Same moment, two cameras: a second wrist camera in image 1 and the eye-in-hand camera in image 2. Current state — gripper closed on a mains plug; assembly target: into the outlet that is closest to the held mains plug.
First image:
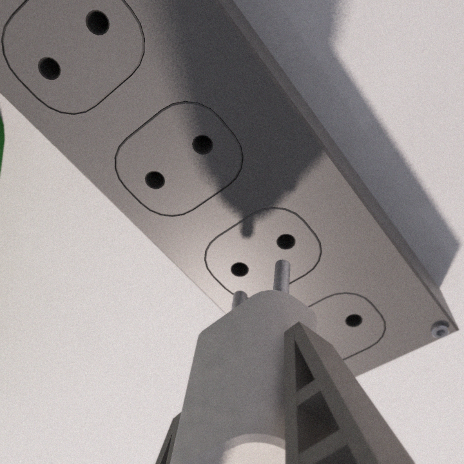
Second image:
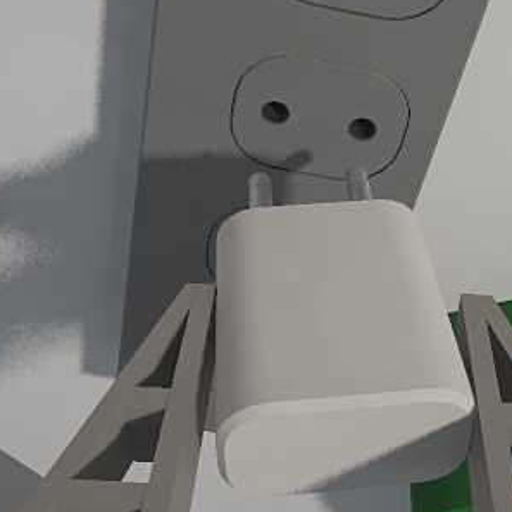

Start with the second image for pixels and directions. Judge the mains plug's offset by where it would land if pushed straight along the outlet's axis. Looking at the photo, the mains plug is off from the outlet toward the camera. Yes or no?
No
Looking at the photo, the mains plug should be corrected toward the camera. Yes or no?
Yes
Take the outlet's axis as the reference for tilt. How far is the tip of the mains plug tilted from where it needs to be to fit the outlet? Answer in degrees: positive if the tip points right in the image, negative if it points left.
-8.5°
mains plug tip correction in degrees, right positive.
8.5
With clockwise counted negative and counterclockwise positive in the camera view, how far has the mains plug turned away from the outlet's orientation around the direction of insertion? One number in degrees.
+11.2°
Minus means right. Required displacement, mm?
-1.5 mm
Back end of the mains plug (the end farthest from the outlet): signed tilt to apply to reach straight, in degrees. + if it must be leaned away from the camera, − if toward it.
1.9°
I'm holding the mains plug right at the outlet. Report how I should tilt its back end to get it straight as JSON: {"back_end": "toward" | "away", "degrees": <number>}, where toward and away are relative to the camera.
{"back_end": "away", "degrees": 1.9}
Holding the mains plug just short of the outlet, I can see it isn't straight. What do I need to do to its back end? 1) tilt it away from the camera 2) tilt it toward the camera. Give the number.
1
